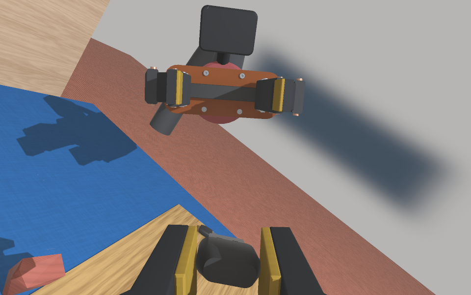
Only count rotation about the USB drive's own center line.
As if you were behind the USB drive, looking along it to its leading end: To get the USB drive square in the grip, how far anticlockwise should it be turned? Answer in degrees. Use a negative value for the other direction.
10.4
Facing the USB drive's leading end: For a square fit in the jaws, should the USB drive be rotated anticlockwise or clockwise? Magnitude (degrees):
10.4° clockwise
